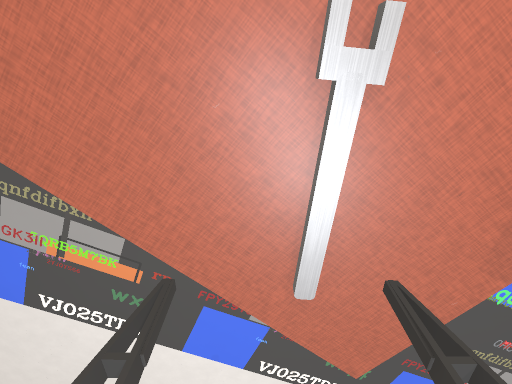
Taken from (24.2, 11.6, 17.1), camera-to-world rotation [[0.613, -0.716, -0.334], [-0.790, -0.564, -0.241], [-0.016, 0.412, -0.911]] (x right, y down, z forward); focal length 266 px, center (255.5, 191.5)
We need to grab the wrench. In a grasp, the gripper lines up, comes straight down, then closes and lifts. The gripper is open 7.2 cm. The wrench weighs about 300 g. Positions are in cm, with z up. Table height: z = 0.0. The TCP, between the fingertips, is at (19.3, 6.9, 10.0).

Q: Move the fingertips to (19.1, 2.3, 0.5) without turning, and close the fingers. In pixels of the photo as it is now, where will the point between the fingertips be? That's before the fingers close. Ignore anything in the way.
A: (318, 220)

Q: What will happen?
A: It's held firmly, and lifts cleanly.
